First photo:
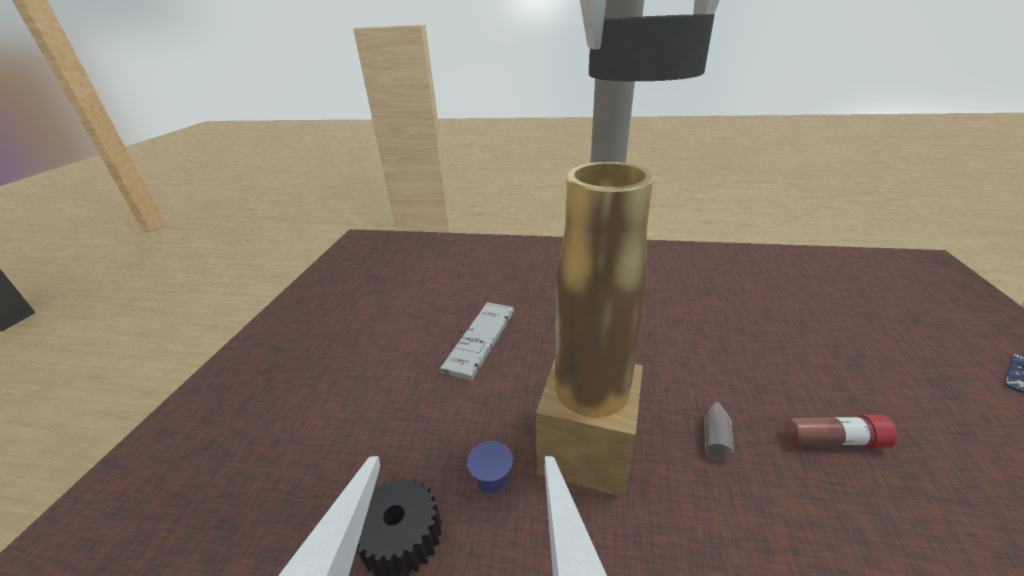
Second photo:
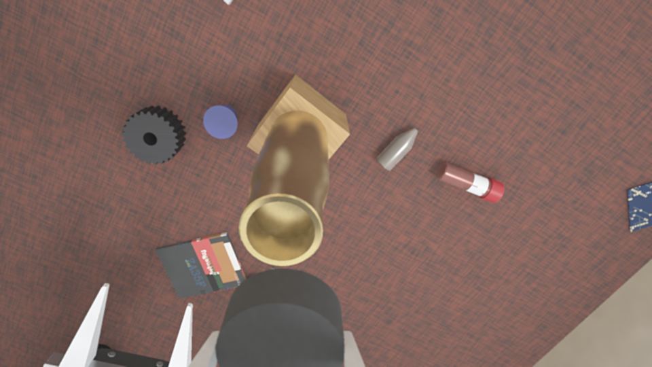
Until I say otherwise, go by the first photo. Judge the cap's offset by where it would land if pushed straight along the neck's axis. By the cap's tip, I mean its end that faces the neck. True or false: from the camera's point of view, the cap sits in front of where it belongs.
True

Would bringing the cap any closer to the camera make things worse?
Yes

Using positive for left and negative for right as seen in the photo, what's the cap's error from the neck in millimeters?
-9.9 mm
